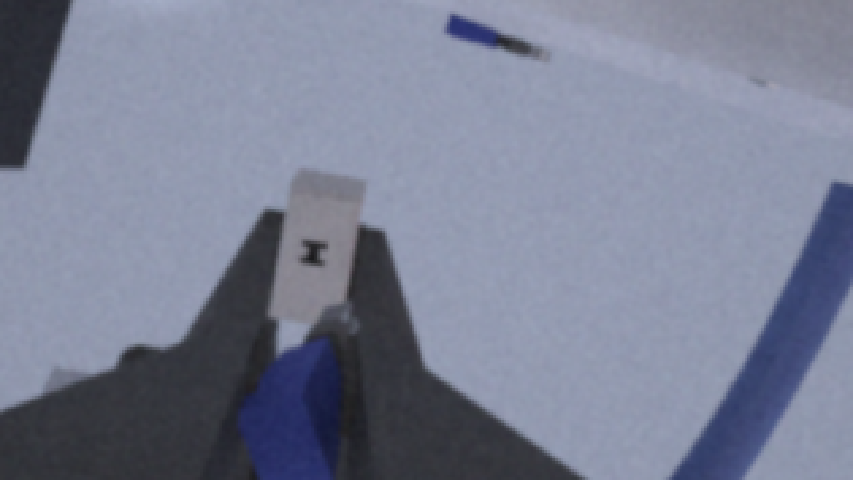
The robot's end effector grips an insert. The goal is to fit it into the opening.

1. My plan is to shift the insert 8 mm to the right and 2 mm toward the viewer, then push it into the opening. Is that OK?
Not yet. That move goes the wrong way. Tilt the insert's rear end 4.7° to the right, pivoting on its tip. Twist it 28.4° clockwise, as seen from its rear end. Move the insert 8 mm to the left and 2 mm toward the viewer. Then guide it straight in.

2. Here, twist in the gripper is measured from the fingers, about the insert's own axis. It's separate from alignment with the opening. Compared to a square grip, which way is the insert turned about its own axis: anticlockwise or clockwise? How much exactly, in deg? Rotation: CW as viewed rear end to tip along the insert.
Unclear from this view: somewhere between 11.0° anticlockwise and 39.0° anticlockwise. A closer look or another angle would help.

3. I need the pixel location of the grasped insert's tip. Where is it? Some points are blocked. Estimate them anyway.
(341, 315)

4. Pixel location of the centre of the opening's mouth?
(313, 253)

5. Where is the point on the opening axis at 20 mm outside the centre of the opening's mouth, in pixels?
(300, 289)

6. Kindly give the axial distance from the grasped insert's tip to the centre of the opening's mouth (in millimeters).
22

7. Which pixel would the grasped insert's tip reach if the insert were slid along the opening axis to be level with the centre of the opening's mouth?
(350, 272)

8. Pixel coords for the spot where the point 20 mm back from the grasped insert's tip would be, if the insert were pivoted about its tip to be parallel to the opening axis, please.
(331, 367)

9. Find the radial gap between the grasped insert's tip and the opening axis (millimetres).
8
